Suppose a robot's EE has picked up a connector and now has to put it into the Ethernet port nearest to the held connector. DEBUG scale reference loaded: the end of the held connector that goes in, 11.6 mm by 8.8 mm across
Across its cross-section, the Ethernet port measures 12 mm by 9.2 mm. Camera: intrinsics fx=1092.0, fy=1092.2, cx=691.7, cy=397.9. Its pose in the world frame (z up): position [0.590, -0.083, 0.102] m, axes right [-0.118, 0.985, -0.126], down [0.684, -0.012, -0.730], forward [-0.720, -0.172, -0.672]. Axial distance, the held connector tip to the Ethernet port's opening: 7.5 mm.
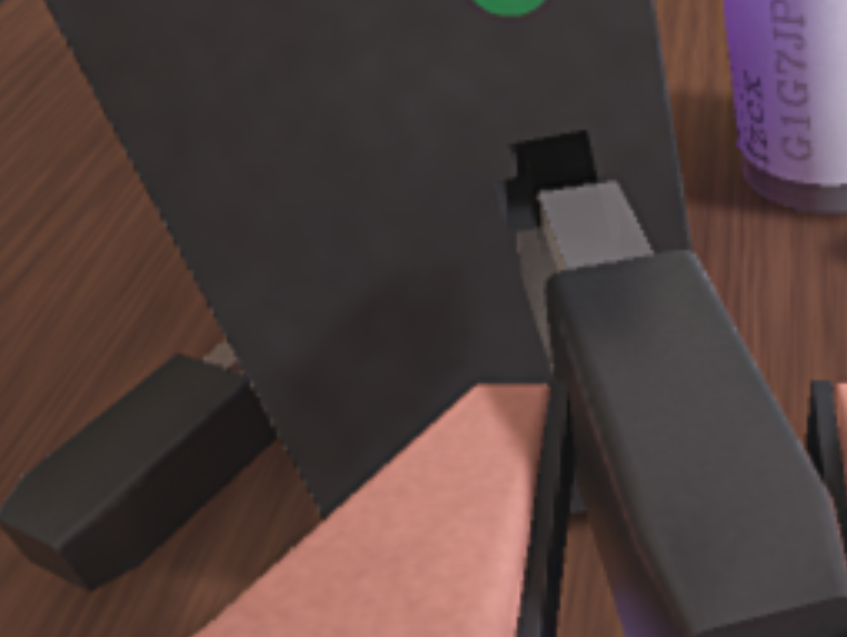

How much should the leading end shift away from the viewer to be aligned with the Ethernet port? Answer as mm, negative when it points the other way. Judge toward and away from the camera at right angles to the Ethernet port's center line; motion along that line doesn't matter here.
-0.6
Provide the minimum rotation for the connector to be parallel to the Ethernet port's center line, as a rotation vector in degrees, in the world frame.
[0, 0, -9]
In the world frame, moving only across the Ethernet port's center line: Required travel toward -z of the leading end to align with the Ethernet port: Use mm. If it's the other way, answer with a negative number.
-0.7
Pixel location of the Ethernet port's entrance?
(562, 195)
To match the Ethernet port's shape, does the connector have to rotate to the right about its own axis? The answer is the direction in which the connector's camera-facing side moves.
No
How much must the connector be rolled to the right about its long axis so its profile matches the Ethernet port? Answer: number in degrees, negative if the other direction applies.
-7
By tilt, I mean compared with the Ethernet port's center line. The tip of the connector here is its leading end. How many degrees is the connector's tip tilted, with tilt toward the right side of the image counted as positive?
-9°
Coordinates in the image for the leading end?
(582, 245)
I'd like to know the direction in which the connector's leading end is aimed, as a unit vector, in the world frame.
[-0.91, -0.40, 0.00]
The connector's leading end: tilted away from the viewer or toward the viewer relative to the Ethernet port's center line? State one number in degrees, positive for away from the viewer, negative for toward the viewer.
+1
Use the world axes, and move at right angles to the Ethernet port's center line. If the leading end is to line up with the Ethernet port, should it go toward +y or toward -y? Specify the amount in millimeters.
1.2 mm -y
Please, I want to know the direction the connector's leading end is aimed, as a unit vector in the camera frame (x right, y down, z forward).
[-0.29, -0.62, 0.73]
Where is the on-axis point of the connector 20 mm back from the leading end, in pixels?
(642, 387)
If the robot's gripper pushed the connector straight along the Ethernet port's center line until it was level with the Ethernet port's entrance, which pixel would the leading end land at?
(576, 199)
